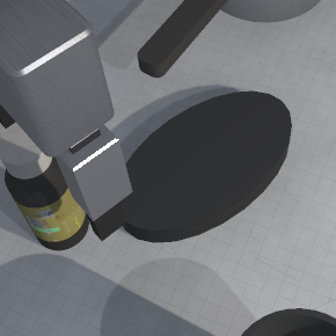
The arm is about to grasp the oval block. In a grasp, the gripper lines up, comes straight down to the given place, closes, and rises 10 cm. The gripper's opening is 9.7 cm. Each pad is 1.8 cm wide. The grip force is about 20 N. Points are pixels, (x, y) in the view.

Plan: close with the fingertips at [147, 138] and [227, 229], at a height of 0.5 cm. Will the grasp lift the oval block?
Yes.
